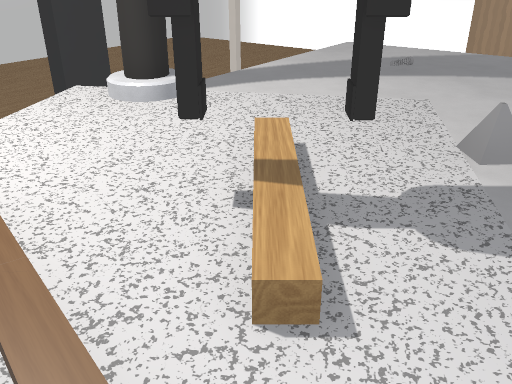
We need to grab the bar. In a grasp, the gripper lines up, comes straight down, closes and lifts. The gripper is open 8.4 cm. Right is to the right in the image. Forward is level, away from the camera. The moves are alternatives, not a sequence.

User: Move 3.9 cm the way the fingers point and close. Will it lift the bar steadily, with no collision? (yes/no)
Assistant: yes

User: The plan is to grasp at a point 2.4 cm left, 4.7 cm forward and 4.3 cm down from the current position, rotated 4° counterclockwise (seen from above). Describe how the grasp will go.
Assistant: It's held firmly, and lifts cleanly.

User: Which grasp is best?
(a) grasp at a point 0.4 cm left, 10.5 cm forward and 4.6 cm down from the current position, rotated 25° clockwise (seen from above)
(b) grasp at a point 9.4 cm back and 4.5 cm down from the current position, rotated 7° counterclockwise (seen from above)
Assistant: (b)

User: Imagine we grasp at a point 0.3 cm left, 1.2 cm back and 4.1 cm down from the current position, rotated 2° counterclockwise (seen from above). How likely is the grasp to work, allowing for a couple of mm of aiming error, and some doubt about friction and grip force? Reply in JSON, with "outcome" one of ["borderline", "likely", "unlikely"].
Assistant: {"outcome": "likely"}

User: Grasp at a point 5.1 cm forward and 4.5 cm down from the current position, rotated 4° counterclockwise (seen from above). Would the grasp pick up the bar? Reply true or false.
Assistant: true

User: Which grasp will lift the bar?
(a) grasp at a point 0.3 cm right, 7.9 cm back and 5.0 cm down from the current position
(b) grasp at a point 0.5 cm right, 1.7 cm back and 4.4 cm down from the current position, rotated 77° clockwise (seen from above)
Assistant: (a)
